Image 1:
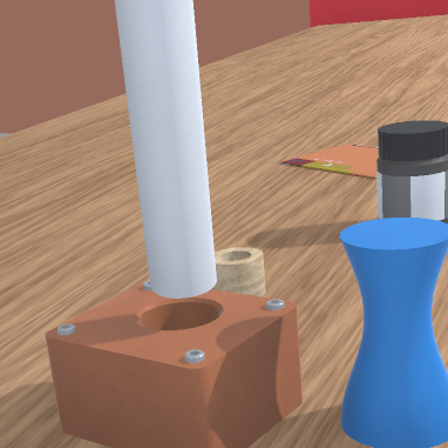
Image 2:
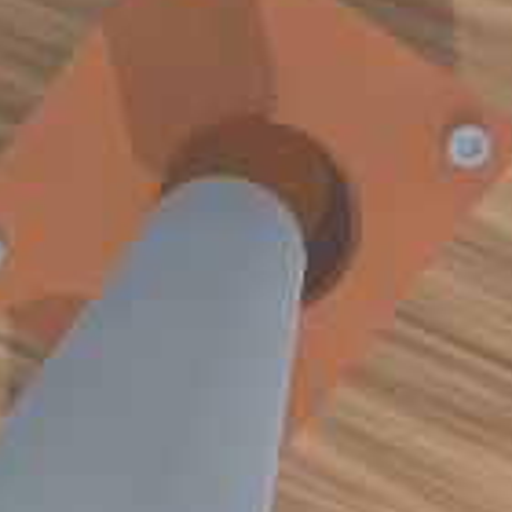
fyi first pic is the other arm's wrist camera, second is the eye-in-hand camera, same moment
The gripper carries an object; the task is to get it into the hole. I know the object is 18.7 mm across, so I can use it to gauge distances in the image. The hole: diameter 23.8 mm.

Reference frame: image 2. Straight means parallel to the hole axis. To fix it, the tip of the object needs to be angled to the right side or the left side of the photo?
It needs to be angled to the left side.

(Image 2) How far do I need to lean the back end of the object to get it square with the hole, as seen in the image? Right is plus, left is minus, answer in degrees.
8.3°

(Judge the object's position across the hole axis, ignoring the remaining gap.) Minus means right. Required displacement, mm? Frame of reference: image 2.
-4 mm

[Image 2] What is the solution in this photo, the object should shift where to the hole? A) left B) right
B

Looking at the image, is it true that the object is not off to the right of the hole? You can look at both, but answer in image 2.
Yes

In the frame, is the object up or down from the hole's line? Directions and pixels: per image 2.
It's down from the line in the frame.

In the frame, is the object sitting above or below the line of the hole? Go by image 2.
Below
